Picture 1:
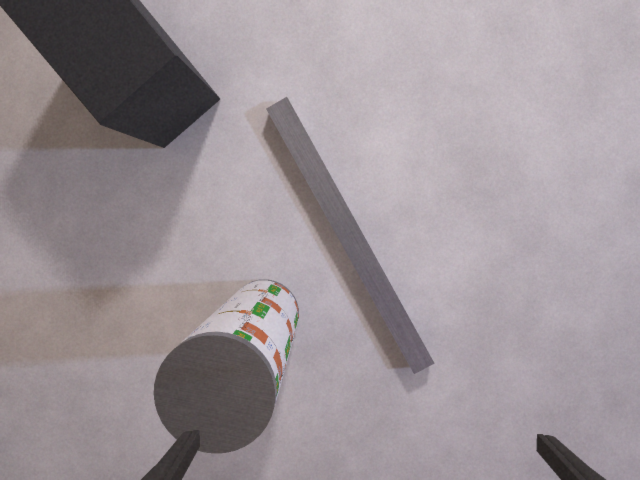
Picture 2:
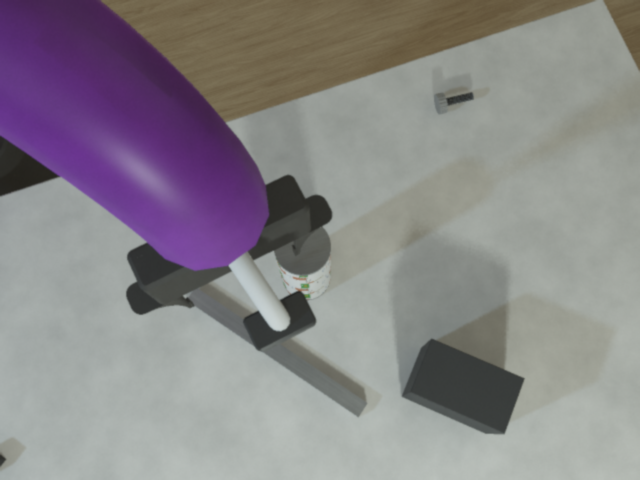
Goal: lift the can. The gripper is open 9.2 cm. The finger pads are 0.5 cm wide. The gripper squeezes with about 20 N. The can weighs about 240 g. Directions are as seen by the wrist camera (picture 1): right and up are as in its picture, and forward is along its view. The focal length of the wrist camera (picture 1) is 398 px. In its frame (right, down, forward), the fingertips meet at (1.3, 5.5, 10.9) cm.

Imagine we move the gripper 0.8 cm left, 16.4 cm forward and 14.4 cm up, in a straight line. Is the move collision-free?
Yes.
